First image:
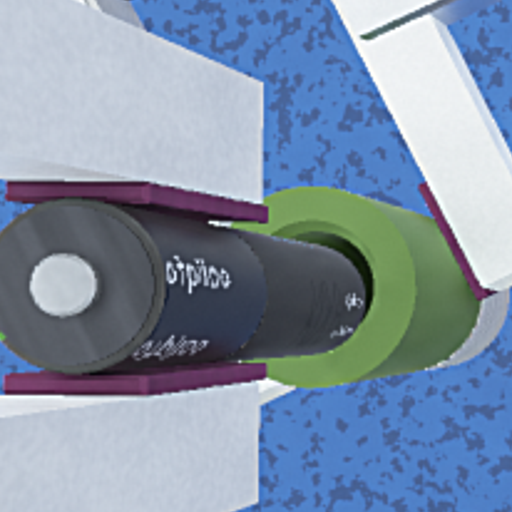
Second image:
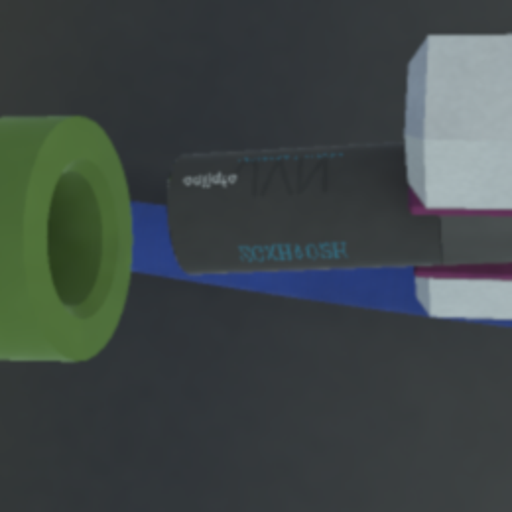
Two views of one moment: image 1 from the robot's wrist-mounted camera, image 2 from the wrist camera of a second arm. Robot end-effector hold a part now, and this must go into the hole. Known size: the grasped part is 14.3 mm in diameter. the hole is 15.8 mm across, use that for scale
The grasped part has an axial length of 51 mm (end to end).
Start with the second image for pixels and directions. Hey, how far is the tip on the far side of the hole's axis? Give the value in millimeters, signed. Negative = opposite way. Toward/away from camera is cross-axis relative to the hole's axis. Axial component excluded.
4

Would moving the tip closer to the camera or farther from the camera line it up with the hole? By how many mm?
Closer, 4 mm

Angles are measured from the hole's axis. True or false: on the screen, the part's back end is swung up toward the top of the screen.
True

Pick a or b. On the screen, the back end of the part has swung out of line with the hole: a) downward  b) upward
b

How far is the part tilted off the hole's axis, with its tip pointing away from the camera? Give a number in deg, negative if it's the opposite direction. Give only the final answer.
-1
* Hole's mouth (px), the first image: [312, 287]
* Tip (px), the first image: [309, 299]
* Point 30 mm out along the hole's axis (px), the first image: [197, 280]
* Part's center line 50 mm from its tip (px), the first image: [70, 285]
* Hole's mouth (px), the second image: [85, 238]
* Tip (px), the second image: [184, 214]
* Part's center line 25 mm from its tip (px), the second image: [394, 204]
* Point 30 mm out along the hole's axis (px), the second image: [340, 238]
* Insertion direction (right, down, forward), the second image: [-0.99, 0.00, 0.13]
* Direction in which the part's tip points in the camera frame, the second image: [-0.99, 0.04, 0.12]
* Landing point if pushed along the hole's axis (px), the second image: [98, 215]
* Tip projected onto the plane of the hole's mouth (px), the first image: [342, 300]

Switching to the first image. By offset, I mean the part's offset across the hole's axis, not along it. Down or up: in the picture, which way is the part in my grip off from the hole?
down

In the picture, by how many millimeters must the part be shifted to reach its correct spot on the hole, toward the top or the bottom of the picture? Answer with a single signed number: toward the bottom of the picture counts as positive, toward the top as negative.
-2 mm

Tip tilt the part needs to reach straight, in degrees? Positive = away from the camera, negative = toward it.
-2°

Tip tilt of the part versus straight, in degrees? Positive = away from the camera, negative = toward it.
+2°
